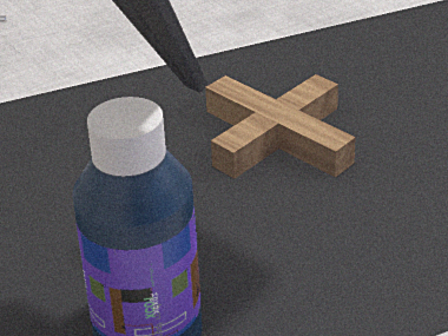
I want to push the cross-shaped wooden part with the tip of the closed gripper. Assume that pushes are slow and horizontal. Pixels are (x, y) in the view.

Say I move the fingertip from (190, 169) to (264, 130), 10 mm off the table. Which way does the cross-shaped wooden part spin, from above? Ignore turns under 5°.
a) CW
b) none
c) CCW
b
